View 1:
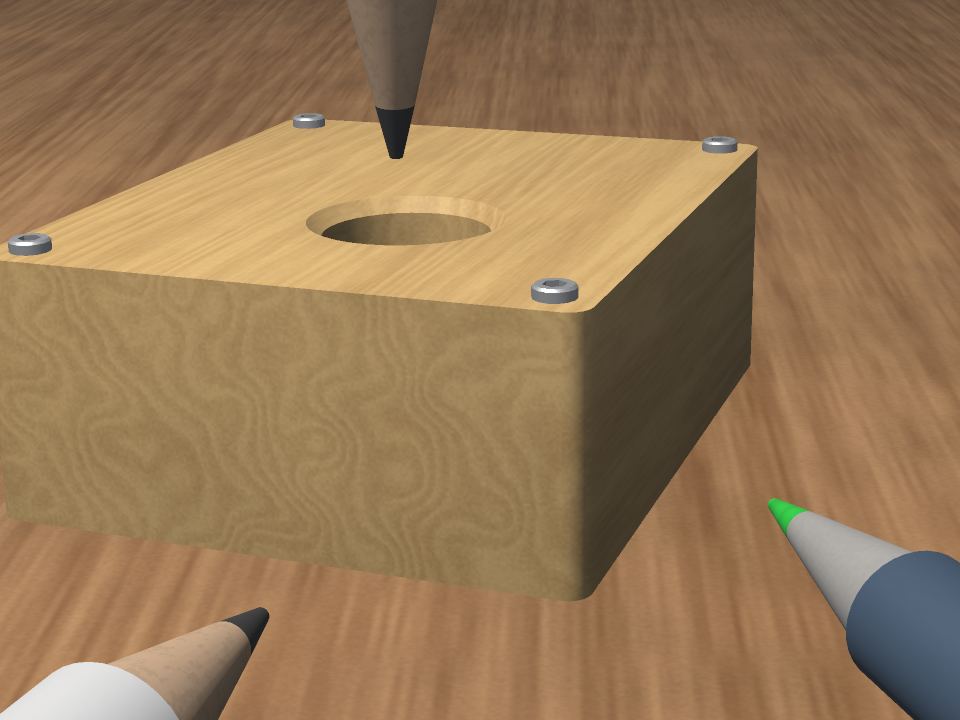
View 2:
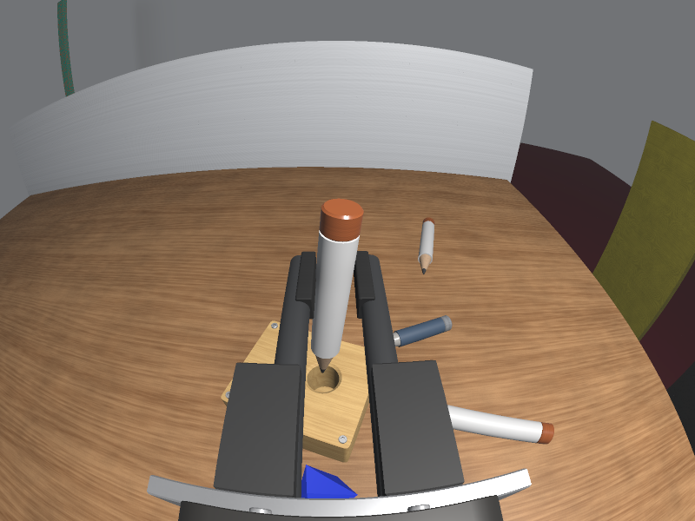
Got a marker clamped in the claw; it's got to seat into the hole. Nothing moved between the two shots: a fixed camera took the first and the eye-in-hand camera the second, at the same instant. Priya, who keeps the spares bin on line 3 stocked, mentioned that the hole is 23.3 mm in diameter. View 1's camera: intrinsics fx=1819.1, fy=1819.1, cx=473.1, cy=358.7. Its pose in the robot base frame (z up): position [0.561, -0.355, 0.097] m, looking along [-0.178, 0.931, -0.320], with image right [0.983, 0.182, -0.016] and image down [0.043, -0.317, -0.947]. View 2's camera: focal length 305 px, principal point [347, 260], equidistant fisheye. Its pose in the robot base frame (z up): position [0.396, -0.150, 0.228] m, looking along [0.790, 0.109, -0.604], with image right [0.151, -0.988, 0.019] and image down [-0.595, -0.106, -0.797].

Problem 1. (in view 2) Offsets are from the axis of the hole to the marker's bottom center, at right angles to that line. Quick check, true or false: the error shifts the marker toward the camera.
True
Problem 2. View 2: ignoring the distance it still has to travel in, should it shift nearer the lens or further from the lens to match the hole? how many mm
further from the lens, 1 mm
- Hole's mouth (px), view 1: [406, 219]
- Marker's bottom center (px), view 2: [322, 372]
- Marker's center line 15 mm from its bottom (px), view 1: [393, 48]
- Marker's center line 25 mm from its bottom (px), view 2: [324, 351]
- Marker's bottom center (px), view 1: [396, 157]
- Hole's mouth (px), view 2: [322, 377]
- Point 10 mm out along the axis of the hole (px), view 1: [404, 147]
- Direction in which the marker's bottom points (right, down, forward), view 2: [-0.12, 0.80, 0.59]
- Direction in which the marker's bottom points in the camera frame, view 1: [0.01, 0.91, 0.42]
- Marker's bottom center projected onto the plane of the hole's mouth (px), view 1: [398, 219]
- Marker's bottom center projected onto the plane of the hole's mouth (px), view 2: [323, 378]
